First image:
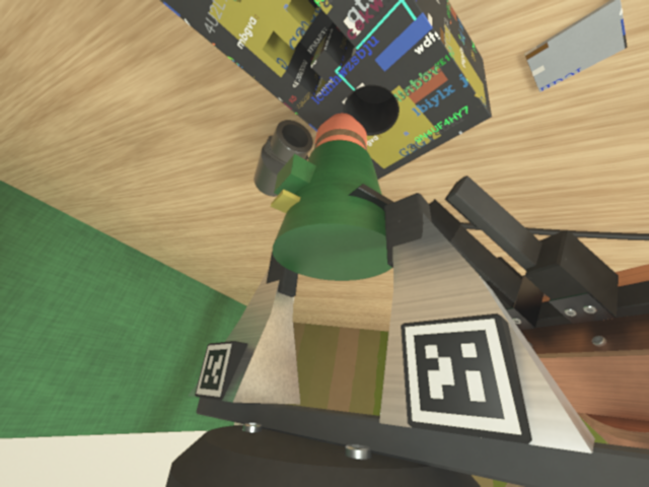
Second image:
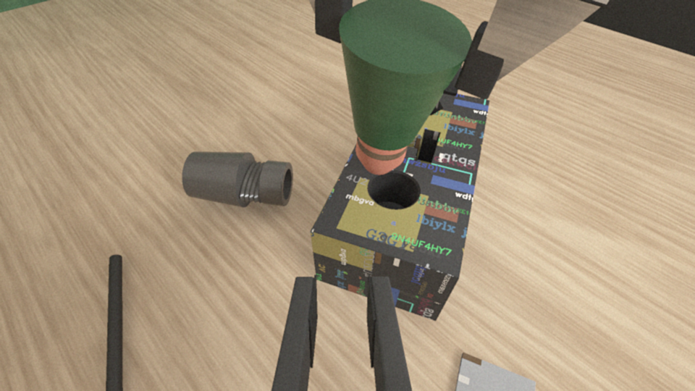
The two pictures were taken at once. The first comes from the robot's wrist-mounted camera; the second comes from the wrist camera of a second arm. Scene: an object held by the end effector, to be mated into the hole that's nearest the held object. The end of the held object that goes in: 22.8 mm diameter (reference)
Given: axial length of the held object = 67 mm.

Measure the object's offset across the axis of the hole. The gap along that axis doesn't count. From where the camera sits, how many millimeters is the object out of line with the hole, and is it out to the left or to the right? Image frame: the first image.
12 mm, to the left
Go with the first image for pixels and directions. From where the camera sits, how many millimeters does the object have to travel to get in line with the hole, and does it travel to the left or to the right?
12 mm, to the right
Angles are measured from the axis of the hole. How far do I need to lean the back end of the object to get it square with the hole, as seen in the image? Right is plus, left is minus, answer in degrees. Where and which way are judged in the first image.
-7°
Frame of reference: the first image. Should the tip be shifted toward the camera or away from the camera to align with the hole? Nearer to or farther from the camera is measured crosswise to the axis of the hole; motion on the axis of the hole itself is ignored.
Toward
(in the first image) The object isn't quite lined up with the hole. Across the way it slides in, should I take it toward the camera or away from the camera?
toward
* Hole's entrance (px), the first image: (370, 112)
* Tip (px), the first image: (341, 126)
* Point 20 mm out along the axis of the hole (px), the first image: (365, 142)
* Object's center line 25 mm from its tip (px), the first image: (339, 166)
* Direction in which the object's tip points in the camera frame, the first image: [0.06, -0.87, 0.48]
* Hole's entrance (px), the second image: (393, 188)
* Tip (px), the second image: (377, 163)
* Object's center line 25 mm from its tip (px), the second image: (385, 126)
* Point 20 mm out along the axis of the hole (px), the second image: (398, 158)
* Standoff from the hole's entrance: 7 mm
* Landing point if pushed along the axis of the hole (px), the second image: (376, 173)
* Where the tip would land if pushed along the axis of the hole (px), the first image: (344, 116)
